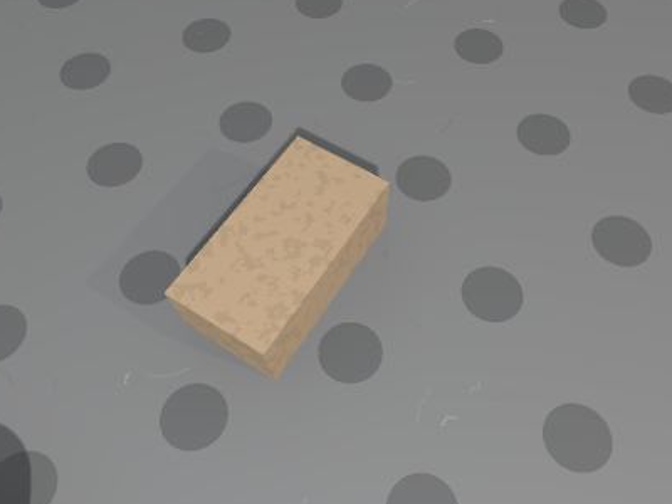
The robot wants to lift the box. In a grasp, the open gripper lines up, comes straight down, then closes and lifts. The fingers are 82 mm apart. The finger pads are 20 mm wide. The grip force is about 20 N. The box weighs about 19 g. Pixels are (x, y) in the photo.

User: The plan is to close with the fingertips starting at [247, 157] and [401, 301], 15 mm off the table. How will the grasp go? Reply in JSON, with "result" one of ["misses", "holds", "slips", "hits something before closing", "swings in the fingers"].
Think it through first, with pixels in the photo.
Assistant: Way in: clear.
The fingers overlap it by 12 mm from their tips.
Width at the pads: 42 mm
Once gripped, the pads press on it about 5° from head-on.
Weight: about 19 g
Center of mass: [286, 255], 17 mm horizontally from the middle of where it's gripped
The pads can hold that.
Answer: {"result": "holds"}
